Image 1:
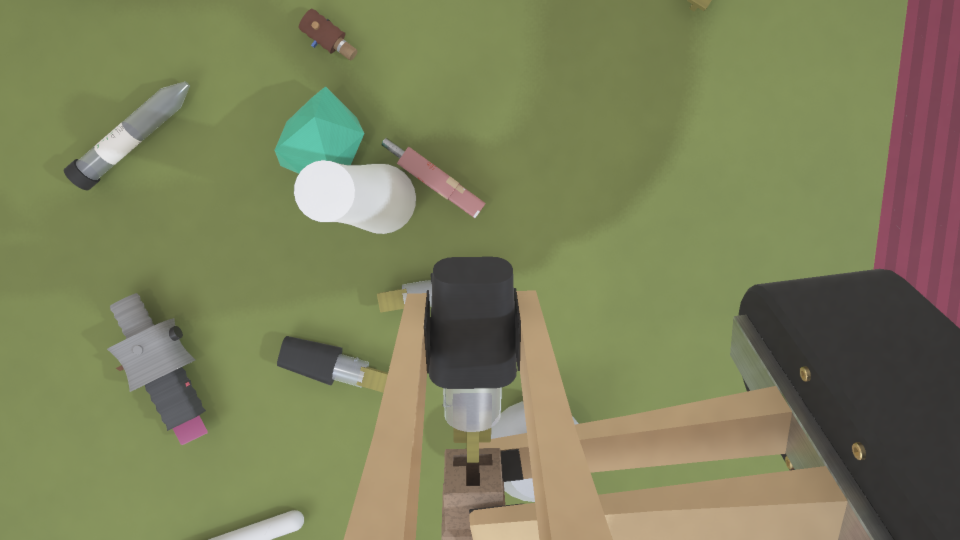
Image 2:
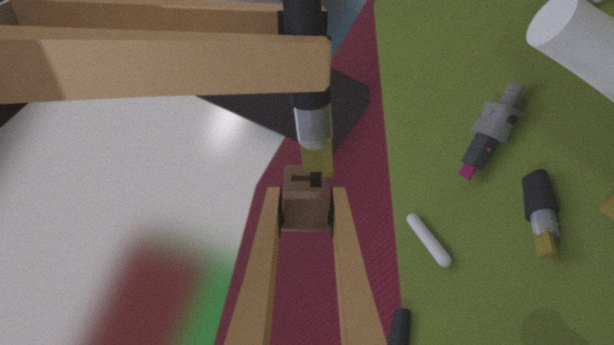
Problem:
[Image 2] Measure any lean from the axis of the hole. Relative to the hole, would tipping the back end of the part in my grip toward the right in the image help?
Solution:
Yes

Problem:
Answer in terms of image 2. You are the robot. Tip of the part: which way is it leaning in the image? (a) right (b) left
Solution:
a

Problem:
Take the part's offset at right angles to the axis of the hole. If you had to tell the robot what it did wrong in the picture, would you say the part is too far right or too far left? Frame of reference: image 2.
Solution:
I'd say it's too far right.

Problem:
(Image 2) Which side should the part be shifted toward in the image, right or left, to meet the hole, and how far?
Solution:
Left, 5 mm
